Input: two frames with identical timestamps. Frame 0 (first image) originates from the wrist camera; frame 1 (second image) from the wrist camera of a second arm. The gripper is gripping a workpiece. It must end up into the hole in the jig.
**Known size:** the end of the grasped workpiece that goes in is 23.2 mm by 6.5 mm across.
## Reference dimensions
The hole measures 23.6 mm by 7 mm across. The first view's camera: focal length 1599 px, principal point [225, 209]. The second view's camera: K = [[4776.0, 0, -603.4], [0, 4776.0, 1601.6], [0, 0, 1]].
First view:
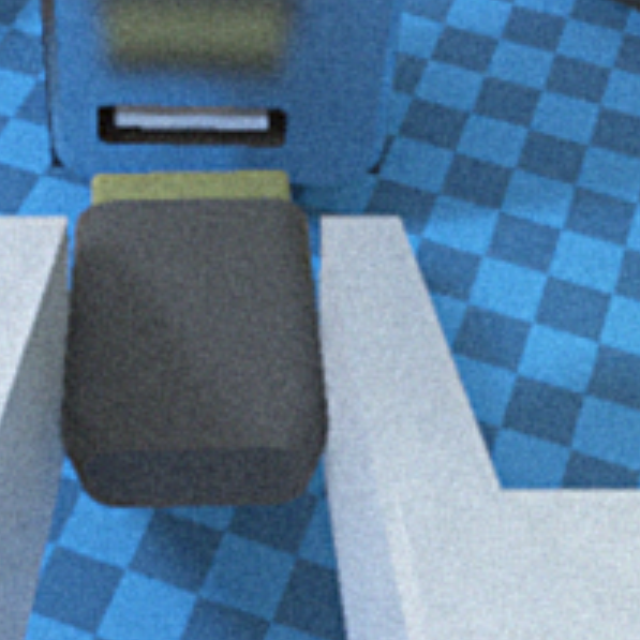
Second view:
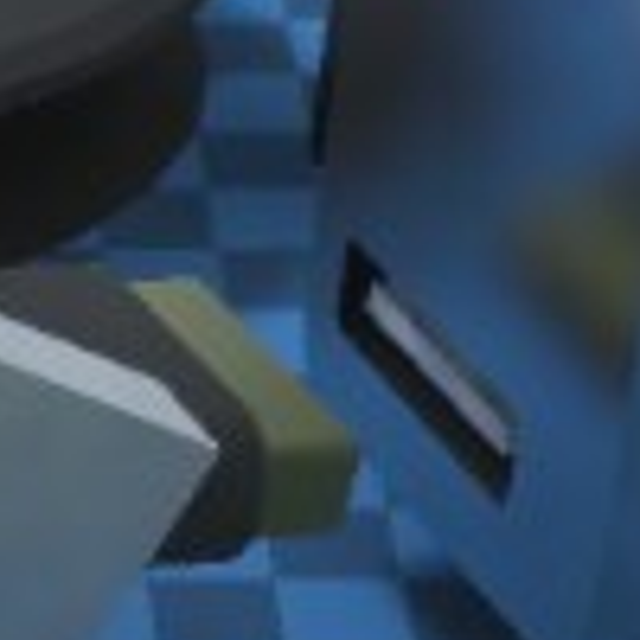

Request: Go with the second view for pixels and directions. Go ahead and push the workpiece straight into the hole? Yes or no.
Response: No. Tilt the workpiece's back end 7° down in the image and 7° farther from the camera, pivoting on its tip. Then guide it straight in.
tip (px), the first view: [190, 192]
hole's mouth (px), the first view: [192, 126]
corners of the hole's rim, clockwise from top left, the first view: [95, 103], [289, 108], [285, 147], [97, 143]
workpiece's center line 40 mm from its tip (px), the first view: [195, 437]
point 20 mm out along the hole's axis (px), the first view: [189, 248]
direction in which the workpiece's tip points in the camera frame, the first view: [-0.03, -0.62, 0.79]
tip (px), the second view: [264, 403]
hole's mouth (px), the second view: [425, 370]
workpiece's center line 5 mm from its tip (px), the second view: [195, 408]
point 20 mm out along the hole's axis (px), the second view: [139, 431]
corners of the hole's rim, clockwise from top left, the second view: [347, 231], [521, 416], [505, 513], [334, 326]
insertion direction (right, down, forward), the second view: [0.95, -0.25, 0.21]
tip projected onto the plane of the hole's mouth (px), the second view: [425, 369]
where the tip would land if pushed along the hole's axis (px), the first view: [192, 125]
